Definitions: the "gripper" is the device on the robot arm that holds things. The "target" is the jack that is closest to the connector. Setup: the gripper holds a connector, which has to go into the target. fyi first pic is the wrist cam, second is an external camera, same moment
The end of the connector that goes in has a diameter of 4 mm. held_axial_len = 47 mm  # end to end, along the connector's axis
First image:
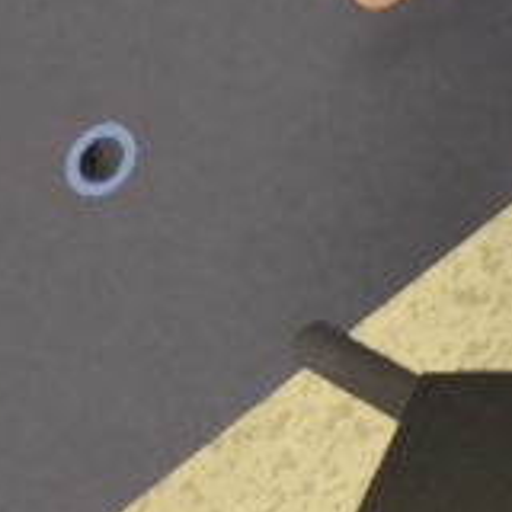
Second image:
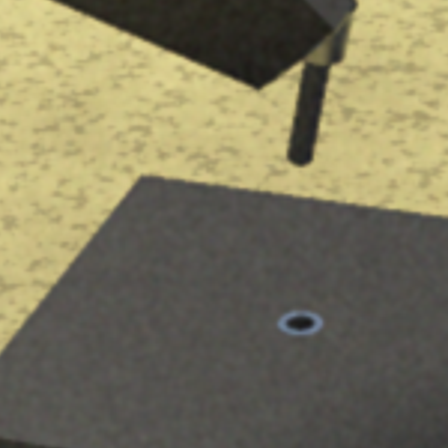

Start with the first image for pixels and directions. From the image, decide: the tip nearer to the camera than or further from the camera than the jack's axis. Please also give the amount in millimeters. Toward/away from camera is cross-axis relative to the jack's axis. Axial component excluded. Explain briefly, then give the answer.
The first image: tip at (306, 340), jack at (101, 160)
The second image: tip at (298, 162), jack at (300, 323)
Let g be the gap along the axis, d the offset away from the first image's camera, and s the offset downward in the first image
s ≈ -0.1 mm
In the first image it looks 19.6 mm out along the axis: 0.71 g + 0.71 d = 19.6
In the second image it looks 23.7 mm out along the axis: 0.85 g - 0.53 d + 0.01 s = 23.7
Solving: g = 27.8 mm, d = -0.2 mm
Answer: 0.2 mm nearer
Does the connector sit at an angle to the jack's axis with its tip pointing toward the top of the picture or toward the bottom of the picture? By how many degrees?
10° down
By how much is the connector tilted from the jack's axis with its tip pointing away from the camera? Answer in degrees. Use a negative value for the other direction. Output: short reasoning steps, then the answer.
If it were straight, the connector would be seen about 55° from end-on
It's seen about 57° from end-on
Its back end leans 57 - 55 = 2° further from the camera, so its tip points nearer to the camera
Answer: -2
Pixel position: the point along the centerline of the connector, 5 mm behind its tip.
(355, 367)
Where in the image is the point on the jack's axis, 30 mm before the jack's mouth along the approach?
(323, 357)
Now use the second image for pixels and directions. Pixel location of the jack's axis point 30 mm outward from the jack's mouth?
(297, 148)
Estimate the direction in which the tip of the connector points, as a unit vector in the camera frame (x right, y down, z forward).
[-0.12, 0.80, 0.59]
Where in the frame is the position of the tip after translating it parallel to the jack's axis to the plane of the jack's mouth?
(301, 323)
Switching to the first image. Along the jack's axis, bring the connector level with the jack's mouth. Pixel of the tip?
(101, 158)
